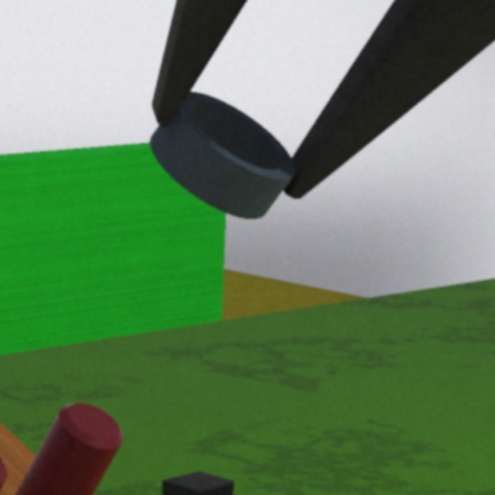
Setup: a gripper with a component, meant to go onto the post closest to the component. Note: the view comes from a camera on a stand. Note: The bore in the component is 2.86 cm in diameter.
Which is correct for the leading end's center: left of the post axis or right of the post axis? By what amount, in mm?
4.5 mm left
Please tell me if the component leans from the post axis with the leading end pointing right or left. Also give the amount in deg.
7 degrees left
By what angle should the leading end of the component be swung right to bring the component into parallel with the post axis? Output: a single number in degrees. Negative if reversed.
7
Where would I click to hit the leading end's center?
(208, 175)
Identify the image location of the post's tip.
(94, 421)
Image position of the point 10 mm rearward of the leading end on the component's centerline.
(229, 145)
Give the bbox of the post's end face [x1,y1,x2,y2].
[68, 403, 119, 439]
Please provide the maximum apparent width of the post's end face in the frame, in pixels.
56
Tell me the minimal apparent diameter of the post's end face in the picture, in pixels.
28
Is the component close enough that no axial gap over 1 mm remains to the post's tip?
No
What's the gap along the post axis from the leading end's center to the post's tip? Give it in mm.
82.5 mm
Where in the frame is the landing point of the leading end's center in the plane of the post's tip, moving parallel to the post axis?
(79, 414)
